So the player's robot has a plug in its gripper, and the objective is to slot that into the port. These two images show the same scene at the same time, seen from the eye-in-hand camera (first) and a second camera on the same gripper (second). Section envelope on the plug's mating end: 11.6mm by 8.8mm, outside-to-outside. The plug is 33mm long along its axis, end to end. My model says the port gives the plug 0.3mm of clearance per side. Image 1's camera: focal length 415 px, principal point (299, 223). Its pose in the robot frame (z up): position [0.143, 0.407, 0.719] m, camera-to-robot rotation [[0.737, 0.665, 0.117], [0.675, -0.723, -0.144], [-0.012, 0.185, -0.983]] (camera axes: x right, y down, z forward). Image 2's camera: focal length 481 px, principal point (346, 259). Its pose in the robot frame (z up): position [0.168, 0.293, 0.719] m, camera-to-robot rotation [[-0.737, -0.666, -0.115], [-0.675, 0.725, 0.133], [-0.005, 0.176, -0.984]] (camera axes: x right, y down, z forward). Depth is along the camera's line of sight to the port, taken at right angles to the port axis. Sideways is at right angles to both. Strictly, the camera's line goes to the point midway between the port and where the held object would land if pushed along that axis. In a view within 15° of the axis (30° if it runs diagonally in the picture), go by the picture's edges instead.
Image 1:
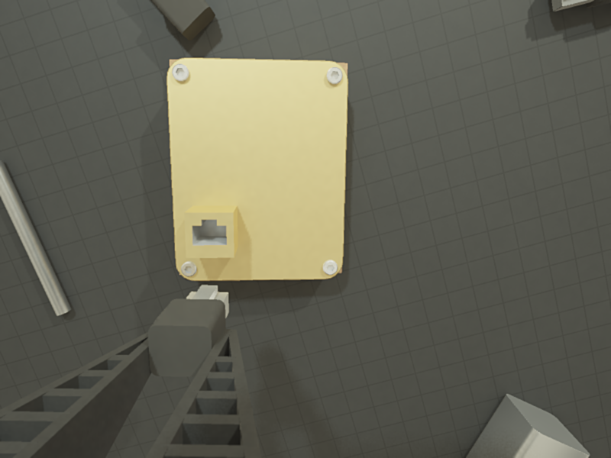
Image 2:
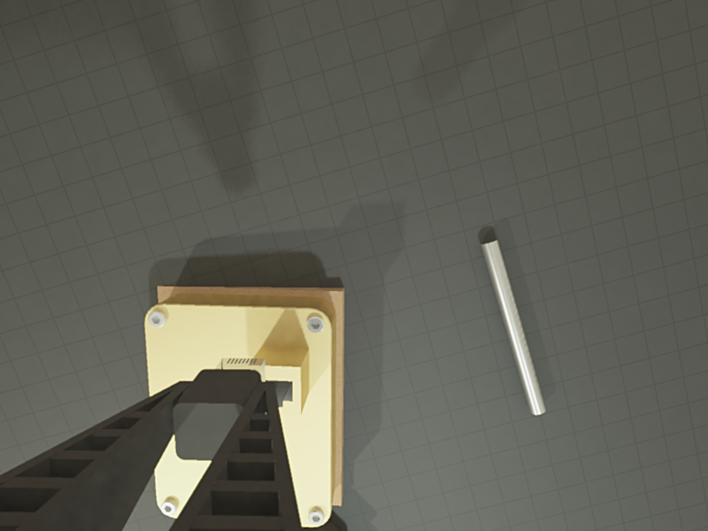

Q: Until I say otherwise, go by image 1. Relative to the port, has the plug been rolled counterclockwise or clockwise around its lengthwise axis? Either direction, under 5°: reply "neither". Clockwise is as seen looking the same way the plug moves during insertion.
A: neither
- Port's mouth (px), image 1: (209, 235)
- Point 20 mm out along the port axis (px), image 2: (258, 421)
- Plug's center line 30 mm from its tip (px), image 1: (183, 346)
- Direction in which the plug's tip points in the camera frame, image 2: [0.01, -0.18, 0.98]
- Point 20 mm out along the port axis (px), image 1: (200, 249)
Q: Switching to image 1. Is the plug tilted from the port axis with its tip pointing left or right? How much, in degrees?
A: Right, 4°
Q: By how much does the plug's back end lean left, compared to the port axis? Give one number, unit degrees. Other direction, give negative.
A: 4
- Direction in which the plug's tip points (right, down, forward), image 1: [0.01, -0.18, 0.98]
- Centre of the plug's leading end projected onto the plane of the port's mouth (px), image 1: (219, 279)
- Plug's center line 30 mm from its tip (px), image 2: (213, 426)
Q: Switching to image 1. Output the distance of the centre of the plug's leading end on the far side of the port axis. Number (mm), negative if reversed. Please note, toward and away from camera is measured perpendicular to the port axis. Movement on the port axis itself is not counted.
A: 13.3
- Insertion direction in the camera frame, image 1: [-0.06, -0.19, 0.98]
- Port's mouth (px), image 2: (274, 390)
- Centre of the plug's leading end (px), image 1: (210, 301)
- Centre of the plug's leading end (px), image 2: (244, 369)
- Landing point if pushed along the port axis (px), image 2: (264, 341)
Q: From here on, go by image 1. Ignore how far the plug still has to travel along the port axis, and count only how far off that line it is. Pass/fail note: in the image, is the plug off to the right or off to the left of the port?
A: Off to the right
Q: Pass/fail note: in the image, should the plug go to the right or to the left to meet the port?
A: To the left
